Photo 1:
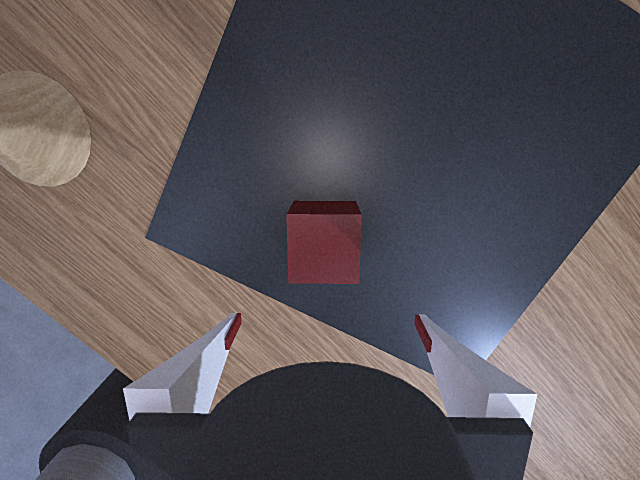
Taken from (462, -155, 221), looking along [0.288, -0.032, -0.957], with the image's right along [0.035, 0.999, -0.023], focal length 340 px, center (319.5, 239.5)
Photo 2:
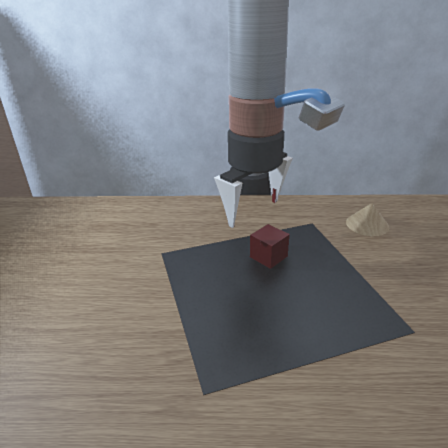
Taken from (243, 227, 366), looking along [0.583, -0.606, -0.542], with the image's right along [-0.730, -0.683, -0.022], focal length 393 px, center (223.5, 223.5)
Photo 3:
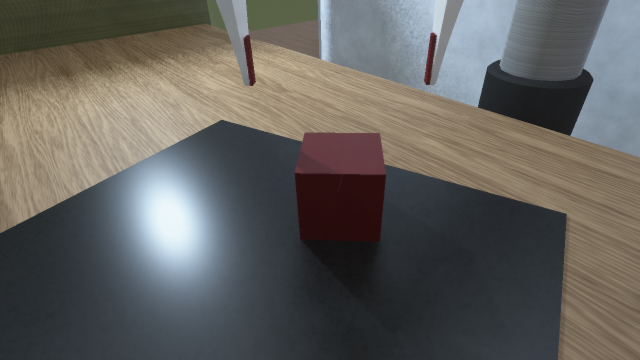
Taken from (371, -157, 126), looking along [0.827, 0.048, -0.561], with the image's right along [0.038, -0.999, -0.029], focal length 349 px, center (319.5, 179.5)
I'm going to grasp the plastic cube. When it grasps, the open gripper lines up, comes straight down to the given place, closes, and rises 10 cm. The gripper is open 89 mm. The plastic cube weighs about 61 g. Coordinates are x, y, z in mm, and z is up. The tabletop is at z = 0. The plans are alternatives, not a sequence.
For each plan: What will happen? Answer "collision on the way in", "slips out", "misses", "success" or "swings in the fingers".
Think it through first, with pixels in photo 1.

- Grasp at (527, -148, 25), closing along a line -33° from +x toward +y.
Open fingertips: (305, 305) and (383, 185)
Their height above the table: 25 mm
Way in: clear.
The fingers overlap it by 16 mm from their tips.
Width at the pads: 45 mm
Once gripped, the pads press on it about 25° from head-on.
Weight: about 61 g
Center of mass: (324, 239), 12 mm horizontally from the middle of where it's gripped
The pads can hold that.
Answer: success

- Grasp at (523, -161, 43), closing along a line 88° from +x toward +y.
Open fingertips: (240, 253) and (401, 253)
Their height above the table: 43 mm
Way in: clear.
Between the pads: nothing. They close 3 mm short of it.
Answer: misses
